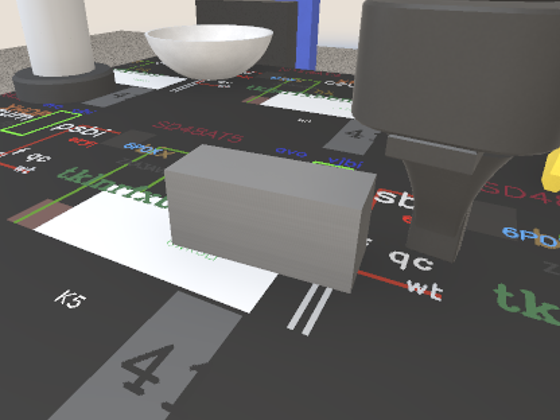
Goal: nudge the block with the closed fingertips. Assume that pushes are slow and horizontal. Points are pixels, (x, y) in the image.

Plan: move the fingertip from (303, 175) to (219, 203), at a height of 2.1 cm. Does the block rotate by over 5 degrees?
Yes.
